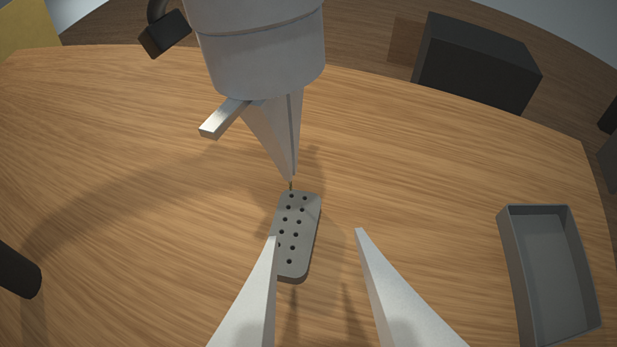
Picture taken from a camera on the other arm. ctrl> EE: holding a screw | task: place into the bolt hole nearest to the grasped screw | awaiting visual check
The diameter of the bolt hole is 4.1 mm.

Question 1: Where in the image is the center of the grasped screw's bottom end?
[290, 189]
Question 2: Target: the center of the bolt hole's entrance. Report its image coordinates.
[291, 195]
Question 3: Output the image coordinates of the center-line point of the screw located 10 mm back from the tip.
[290, 183]
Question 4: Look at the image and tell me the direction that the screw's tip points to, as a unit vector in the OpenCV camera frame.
[-0.03, 0.60, 0.80]
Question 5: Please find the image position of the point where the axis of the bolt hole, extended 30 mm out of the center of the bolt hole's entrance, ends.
[290, 177]
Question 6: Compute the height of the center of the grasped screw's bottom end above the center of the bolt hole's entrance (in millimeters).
10
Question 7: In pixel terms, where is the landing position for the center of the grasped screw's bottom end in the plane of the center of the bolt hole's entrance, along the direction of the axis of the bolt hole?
[291, 195]
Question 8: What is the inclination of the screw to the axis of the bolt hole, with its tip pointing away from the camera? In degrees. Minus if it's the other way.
1
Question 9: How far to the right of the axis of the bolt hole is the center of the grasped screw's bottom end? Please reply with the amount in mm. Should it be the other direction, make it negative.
-1
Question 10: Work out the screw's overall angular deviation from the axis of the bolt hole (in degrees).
1
